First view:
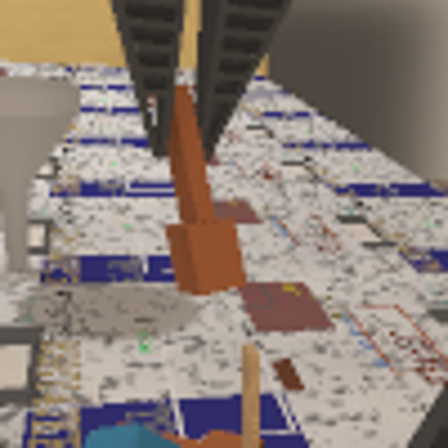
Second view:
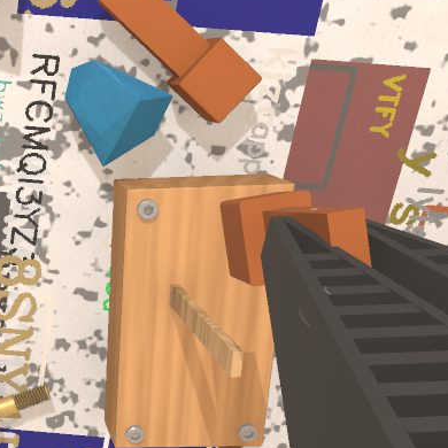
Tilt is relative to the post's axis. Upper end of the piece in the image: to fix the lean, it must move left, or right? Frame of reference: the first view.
right
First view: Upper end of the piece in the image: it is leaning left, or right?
left
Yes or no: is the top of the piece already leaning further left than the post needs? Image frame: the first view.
yes
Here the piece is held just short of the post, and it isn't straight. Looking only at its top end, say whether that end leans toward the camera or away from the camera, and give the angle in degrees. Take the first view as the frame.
Away from the camera, 10°
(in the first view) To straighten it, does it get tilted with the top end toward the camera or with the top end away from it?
Top toward
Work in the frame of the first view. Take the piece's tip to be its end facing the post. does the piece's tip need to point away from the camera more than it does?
yes
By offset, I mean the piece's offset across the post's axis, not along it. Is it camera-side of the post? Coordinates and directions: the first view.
No.
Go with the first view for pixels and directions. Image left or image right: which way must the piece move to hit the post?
Image right
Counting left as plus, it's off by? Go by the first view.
8.4 mm
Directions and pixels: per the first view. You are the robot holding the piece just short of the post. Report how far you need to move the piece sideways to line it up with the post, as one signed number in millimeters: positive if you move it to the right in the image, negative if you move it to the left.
+8.4 mm
